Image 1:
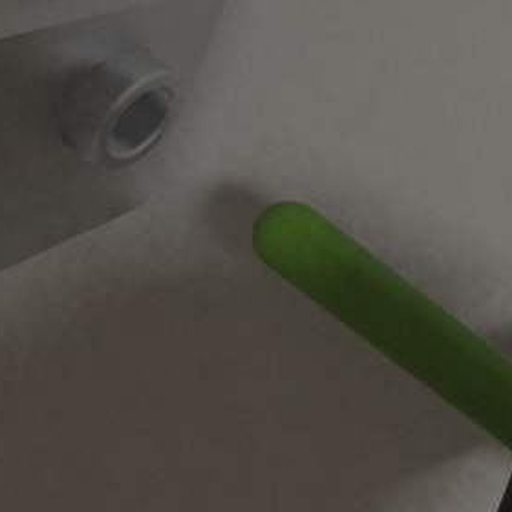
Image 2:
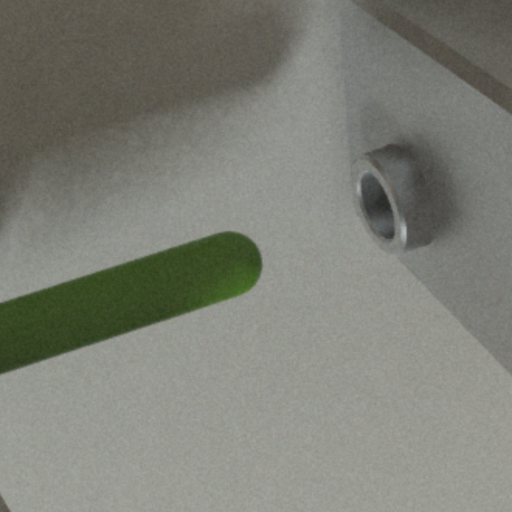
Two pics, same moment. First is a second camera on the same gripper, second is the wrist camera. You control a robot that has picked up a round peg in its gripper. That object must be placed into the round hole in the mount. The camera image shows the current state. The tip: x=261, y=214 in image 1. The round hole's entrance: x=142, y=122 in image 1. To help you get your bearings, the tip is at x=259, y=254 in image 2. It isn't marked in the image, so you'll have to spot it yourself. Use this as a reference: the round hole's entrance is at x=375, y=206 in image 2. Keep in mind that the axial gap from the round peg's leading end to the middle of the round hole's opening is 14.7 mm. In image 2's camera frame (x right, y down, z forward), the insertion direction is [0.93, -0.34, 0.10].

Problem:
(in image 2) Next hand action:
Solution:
Swing the round peg's tail end 2 deg down in the image, pivoting on its tip. Move the round peg 0.5 mm up in the image and 0.6 mm farther from the camera. Then guide it straight in.
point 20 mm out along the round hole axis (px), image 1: x=309, y=243
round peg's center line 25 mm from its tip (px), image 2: x=46, y=323
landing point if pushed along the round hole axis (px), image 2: x=378, y=210
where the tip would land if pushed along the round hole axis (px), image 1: x=136, y=124
